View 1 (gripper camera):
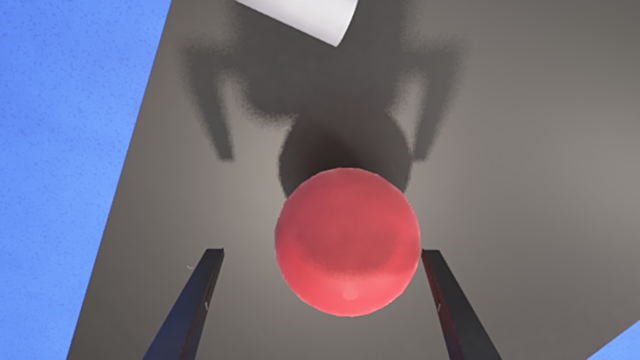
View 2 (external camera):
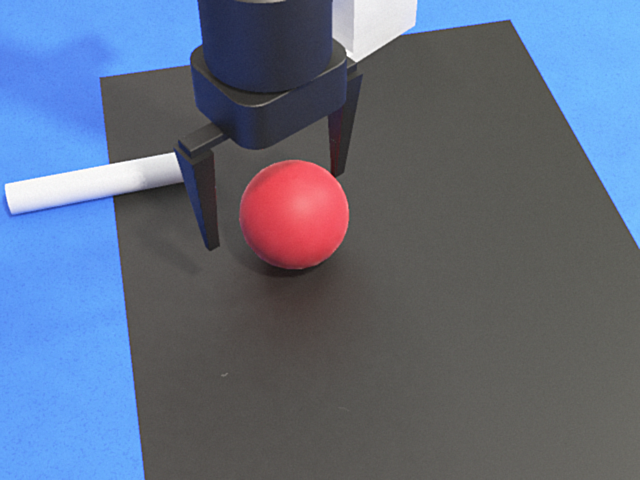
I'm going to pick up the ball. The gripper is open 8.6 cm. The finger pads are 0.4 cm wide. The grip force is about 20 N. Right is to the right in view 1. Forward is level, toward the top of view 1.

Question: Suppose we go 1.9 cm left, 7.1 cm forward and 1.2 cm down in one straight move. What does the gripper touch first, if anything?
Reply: The ball
